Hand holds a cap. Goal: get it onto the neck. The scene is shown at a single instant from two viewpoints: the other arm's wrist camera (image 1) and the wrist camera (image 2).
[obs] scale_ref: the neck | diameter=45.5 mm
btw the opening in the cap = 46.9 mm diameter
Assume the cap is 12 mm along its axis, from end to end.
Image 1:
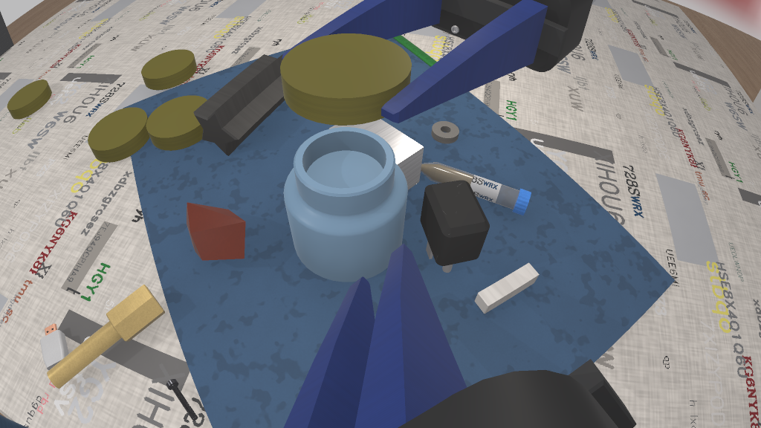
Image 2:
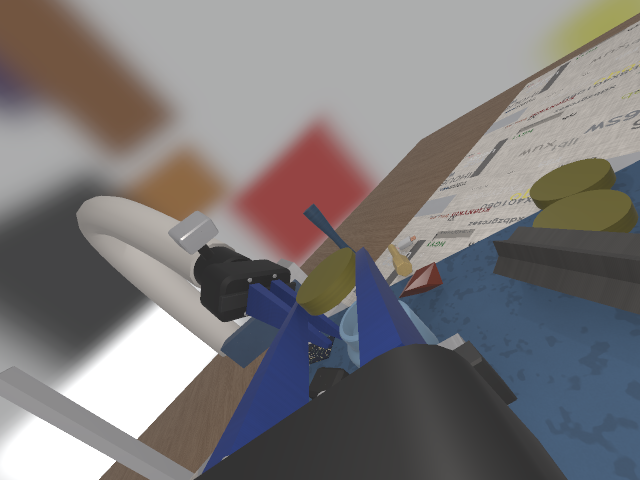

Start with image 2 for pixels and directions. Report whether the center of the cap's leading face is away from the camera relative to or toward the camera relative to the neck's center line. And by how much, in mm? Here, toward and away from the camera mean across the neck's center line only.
6.0 mm toward

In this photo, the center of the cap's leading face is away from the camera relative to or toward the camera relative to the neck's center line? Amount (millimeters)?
6.0 mm toward
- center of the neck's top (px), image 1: (344, 157)
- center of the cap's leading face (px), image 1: (346, 87)
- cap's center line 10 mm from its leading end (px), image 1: (345, 66)
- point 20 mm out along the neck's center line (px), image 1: (342, 122)
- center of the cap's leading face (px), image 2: (334, 285)
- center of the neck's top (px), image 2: (361, 314)
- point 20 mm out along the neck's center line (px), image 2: (344, 296)
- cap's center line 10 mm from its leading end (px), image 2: (325, 276)
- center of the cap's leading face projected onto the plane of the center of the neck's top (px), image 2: (365, 316)
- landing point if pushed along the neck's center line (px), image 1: (348, 148)

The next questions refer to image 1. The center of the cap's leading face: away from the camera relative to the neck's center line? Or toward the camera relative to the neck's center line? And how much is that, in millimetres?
5.7 mm away
